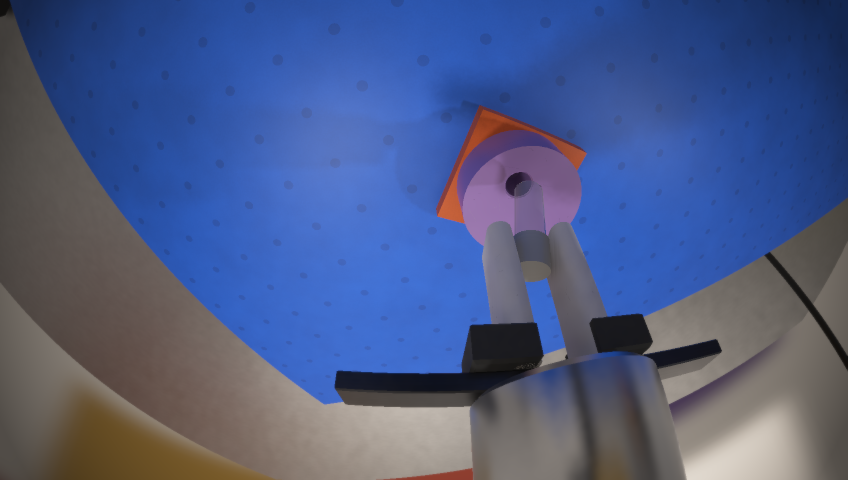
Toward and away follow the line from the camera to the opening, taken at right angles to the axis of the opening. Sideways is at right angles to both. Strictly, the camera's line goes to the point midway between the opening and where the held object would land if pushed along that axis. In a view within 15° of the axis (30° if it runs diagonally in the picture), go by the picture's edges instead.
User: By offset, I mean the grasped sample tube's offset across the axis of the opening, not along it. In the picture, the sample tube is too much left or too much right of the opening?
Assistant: Too much right
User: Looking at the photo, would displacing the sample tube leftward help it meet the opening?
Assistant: Yes
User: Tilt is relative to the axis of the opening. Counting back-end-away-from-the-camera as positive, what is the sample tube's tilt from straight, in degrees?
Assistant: 7 degrees
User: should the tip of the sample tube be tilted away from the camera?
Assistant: yes
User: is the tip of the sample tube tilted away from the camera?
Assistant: no
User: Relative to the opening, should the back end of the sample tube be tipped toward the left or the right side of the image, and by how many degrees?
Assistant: Toward the right side, 20 degrees
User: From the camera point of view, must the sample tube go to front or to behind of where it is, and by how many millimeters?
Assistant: To behind, 3.2 mm
